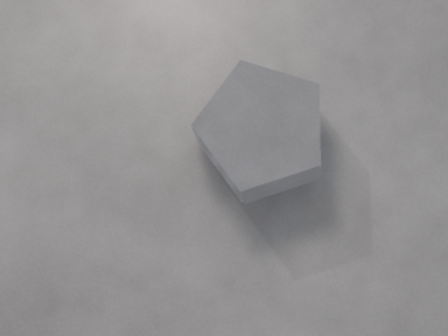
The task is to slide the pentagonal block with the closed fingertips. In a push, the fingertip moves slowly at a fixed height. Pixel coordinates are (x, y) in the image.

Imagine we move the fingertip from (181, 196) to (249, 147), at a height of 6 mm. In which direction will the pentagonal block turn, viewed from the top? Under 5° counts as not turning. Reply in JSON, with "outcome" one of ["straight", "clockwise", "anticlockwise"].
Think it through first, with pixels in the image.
In the image, it goes mostly right.
The center of mass is at (262, 133). Projected to the push's height, it's at (263, 139).
The push's line passes through the center of mass.
Pushing right, through the center of mass, slides it with almost no turn.
Answer: {"outcome": "straight"}
